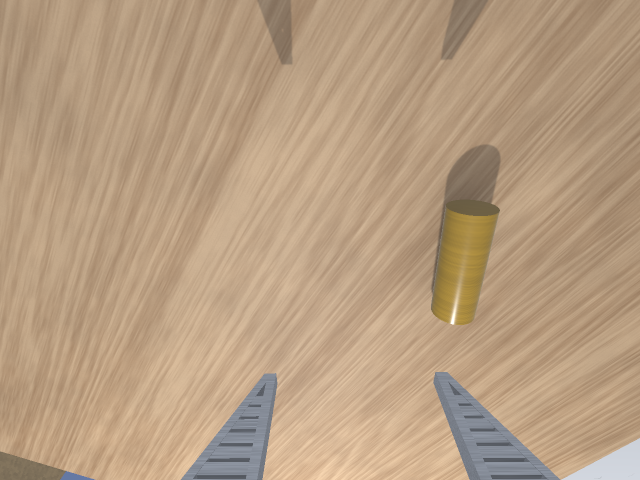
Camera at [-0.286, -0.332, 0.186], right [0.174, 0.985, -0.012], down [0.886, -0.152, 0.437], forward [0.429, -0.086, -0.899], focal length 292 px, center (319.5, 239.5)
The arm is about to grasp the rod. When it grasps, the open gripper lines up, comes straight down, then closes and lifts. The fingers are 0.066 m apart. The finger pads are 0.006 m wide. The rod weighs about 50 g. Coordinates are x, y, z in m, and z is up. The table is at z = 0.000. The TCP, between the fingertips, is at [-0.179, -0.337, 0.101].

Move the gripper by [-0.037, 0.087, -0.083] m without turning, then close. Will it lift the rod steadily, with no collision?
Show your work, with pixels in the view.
Open fingertips: [423, 200] and [536, 198]
Their height above the table: 0.018 m
Way in: clear.
Between the pads: nothing. They close 0.003 m to the side of it.
Answer: No.
